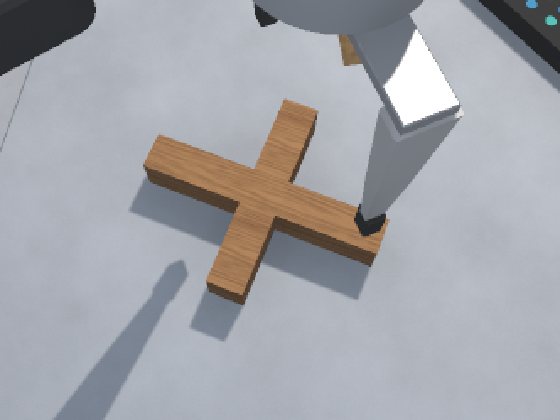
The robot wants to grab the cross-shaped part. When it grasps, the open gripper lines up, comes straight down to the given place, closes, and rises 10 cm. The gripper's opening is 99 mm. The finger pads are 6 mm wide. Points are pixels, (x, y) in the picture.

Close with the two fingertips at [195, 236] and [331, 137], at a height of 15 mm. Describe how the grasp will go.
It's held firmly, and lifts cleanly.
